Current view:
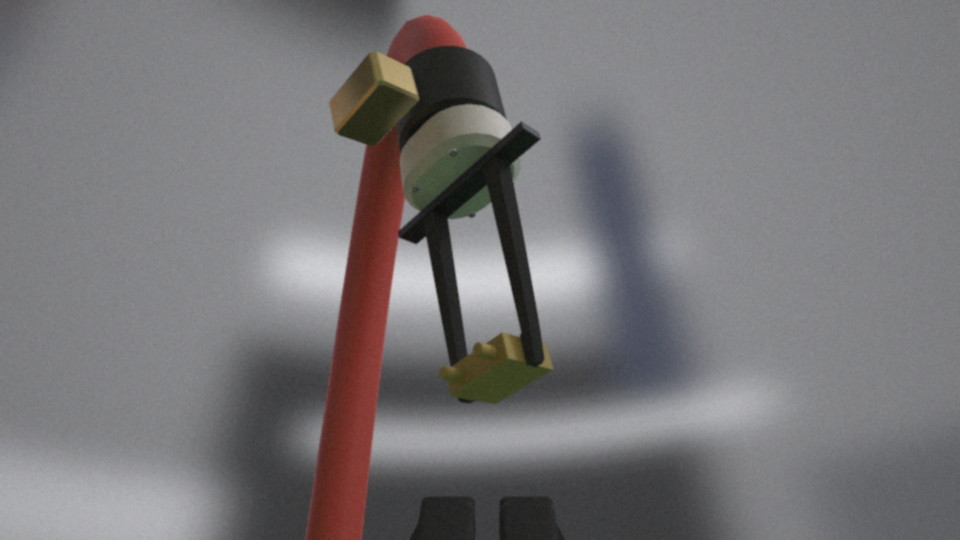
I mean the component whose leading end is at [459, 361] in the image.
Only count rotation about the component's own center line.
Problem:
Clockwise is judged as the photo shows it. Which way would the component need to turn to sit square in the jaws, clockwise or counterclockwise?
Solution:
Clockwise
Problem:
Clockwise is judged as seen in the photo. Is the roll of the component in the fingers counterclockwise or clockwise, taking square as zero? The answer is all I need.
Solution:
Counterclockwise
